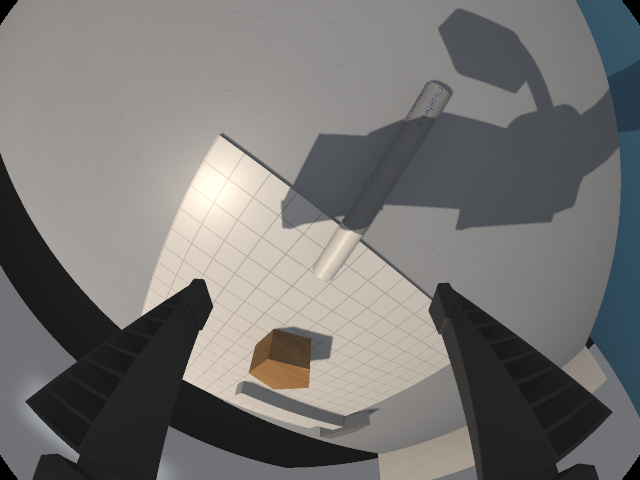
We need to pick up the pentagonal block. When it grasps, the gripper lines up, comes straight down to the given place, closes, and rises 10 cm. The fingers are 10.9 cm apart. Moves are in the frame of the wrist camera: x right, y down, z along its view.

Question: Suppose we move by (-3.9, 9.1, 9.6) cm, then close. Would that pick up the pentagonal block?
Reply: Yes
